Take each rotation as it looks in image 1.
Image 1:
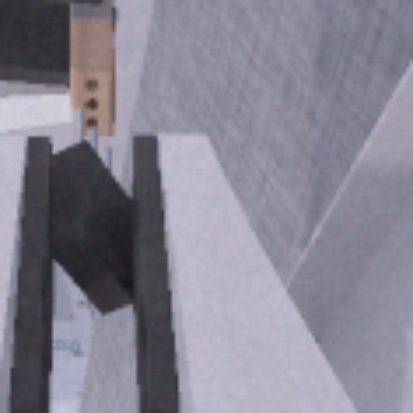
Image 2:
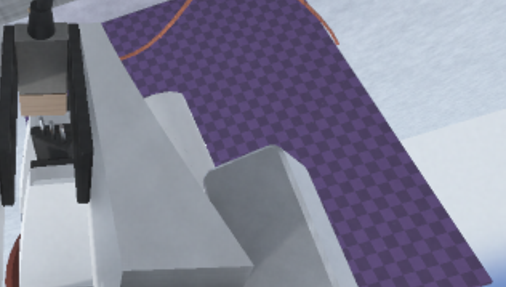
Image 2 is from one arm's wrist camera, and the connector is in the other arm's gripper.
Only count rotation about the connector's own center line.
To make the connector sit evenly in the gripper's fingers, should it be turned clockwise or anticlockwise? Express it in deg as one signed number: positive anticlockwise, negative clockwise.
-29.9
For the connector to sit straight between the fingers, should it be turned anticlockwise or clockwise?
Clockwise
